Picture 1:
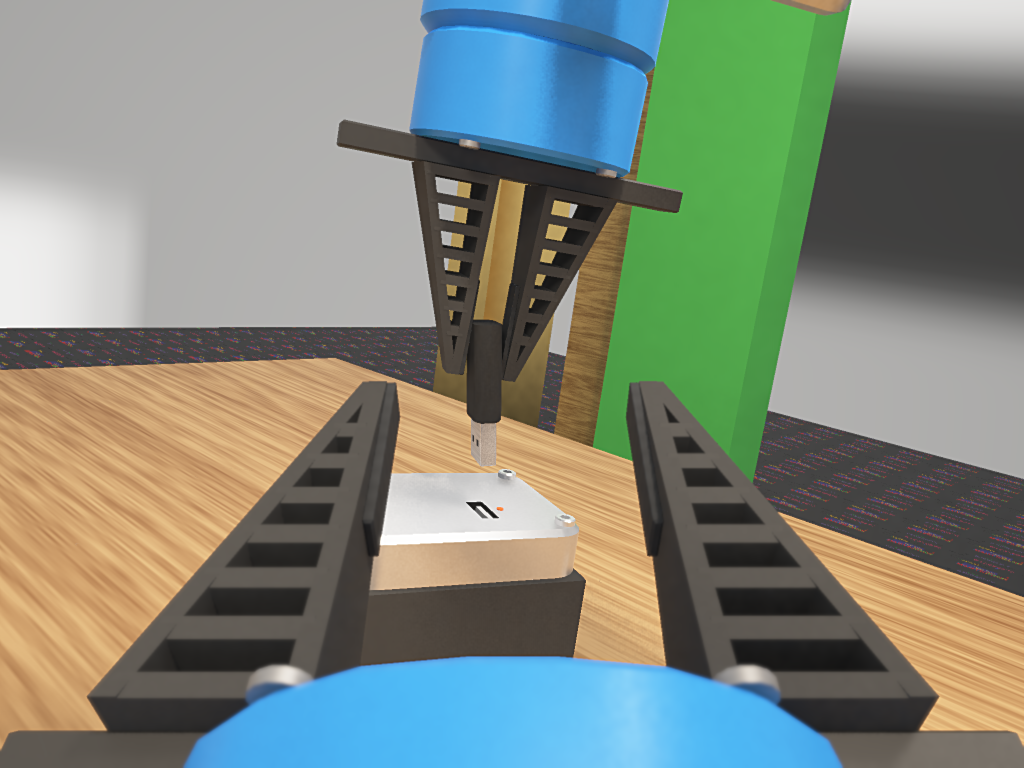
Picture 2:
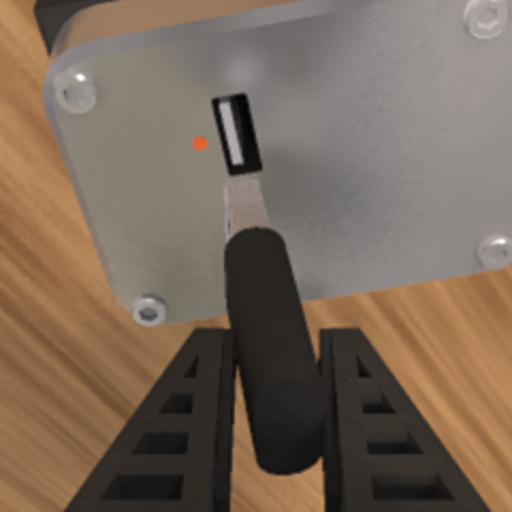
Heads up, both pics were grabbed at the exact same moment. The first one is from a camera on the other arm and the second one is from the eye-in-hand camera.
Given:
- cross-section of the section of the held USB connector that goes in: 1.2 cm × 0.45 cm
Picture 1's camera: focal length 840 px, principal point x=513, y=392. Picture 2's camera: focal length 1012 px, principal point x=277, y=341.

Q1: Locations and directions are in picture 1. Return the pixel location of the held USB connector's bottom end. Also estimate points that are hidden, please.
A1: x=483, y=460
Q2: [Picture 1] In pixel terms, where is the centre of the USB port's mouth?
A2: x=482, y=509
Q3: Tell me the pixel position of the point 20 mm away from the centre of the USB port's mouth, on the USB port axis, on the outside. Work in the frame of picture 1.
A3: x=491, y=439
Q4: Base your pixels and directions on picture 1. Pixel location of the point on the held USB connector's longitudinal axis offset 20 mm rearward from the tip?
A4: x=483, y=388
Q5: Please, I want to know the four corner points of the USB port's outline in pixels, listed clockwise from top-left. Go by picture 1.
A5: x=465, y=501, x=481, y=501, x=499, y=518, x=482, y=518
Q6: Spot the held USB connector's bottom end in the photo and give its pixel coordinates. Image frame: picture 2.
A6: x=241, y=216
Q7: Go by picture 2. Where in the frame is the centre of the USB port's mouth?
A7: x=237, y=135
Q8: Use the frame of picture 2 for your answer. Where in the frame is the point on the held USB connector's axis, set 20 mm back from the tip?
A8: x=264, y=316
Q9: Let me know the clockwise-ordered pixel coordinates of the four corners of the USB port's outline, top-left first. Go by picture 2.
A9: x=209, y=98, x=246, y=91, x=263, y=171, x=229, y=177
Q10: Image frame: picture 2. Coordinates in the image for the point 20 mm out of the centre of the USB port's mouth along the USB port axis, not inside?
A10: x=239, y=216
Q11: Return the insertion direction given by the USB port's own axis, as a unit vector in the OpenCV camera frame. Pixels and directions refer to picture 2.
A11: [-0.04, -0.66, 0.75]
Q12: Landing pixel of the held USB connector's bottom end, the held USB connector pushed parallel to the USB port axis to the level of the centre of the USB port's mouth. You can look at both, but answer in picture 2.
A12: x=240, y=167
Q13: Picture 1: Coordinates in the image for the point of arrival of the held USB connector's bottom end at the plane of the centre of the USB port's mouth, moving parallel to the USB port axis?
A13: x=477, y=503
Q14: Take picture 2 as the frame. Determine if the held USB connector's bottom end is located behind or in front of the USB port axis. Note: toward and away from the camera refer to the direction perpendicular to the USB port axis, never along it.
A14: behind
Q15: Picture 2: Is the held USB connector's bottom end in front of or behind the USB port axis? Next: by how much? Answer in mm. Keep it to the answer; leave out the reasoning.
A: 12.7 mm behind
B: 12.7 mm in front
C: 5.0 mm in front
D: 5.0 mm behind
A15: D
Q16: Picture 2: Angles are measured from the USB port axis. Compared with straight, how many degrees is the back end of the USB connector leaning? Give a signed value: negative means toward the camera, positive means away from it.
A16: +3°
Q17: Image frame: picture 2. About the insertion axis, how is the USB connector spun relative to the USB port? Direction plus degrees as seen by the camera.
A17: CW 10°
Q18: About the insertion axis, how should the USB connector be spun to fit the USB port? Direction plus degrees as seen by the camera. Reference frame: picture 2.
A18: CCW 10°
